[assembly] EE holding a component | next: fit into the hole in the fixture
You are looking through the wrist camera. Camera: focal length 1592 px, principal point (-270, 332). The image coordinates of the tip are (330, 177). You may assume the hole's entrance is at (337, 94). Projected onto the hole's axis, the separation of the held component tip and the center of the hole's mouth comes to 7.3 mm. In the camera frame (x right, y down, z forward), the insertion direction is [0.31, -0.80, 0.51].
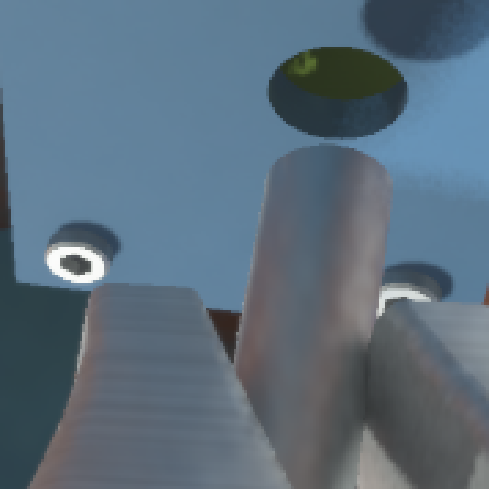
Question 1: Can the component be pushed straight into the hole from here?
Yes. It's lined up and straight, so slide it straight in.
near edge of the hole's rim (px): (344, 46)
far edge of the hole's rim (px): (330, 138)
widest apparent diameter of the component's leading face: 102 px
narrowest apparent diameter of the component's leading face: 63 px
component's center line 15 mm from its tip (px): (301, 365)
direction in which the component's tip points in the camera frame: [0.31, -0.80, 0.51]
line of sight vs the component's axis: 48.7 degrees
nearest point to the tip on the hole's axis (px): (324, 175)
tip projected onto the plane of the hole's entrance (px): (342, 95)
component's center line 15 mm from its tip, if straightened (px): (301, 365)
